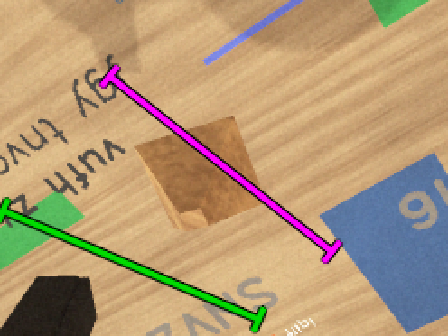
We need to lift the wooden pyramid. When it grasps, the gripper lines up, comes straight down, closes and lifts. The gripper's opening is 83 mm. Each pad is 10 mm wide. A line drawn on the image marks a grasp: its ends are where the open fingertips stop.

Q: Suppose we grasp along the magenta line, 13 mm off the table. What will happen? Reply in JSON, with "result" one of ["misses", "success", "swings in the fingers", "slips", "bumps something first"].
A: {"result": "slips"}
